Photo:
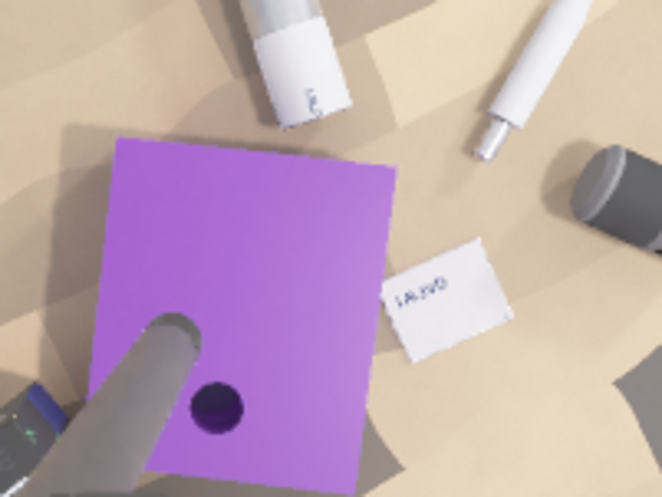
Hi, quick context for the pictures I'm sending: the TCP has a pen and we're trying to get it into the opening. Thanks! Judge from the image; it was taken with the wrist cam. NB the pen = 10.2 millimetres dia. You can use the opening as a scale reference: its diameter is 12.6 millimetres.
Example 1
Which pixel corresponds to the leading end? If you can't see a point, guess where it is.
(173, 340)
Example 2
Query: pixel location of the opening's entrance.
(216, 408)
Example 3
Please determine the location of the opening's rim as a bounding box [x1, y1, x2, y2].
[189, 382, 243, 434]
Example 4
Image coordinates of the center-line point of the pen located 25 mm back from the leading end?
(154, 370)
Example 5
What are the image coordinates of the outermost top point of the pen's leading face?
(173, 317)
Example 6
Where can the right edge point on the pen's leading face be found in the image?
(196, 341)
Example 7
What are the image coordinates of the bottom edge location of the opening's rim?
(216, 434)
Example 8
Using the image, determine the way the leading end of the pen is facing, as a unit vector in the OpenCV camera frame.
[0.18, -0.16, 0.97]
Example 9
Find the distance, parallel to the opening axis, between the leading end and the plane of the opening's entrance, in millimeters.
Hard to tell from nearly end-on: probably 73 to 103 mm. A side view would settle it.
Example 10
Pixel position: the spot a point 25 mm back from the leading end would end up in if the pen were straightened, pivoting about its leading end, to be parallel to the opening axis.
(175, 359)
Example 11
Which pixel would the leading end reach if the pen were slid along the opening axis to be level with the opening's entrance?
(168, 301)
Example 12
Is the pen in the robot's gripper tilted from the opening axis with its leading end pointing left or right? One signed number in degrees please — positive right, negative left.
7.3
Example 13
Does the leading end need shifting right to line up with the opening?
yes
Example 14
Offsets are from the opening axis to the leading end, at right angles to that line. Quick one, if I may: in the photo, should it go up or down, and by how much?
Down, 25.3 mm
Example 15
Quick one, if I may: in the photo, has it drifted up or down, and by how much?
Up, 25.3 mm
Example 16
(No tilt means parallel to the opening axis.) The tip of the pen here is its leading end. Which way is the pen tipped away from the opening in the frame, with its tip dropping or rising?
rising
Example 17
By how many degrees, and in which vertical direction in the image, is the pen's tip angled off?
4.0° up
